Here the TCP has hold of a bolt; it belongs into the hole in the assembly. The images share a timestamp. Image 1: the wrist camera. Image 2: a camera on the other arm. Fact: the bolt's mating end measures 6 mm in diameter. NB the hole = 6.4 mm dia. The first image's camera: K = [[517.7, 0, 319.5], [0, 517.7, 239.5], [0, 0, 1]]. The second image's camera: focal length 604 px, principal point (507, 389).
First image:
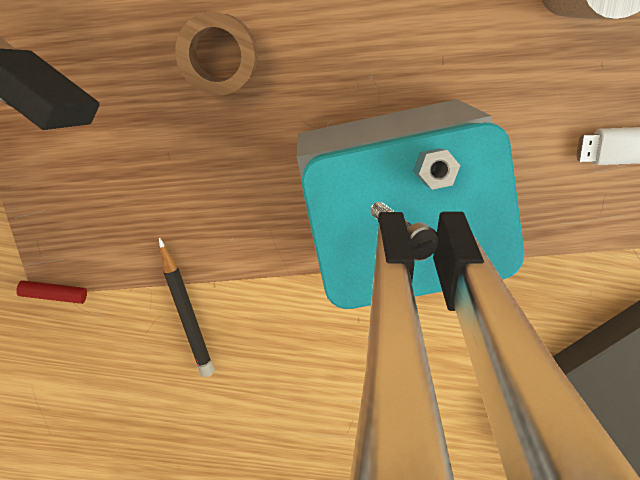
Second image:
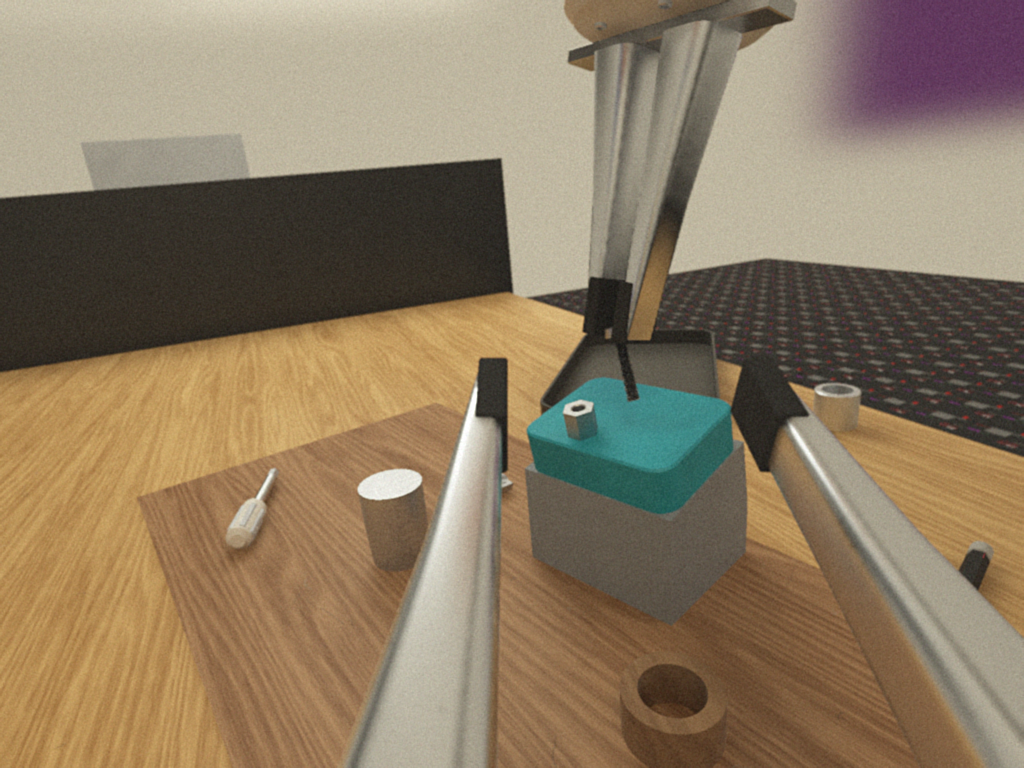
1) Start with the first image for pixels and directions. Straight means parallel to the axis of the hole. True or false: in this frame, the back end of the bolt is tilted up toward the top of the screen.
False
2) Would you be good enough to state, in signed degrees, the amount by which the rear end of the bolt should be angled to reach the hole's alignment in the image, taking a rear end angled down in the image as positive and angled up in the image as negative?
-11°
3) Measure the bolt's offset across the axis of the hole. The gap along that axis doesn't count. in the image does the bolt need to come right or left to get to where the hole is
right
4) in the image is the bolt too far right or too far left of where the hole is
too far left
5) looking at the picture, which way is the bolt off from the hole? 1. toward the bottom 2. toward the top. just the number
1
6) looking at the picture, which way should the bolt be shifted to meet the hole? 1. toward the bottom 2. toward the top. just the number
2
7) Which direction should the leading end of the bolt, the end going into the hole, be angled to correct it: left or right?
right
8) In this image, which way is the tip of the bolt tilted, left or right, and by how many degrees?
Left, 20 degrees
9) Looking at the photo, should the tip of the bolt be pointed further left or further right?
It should be pointed further right.
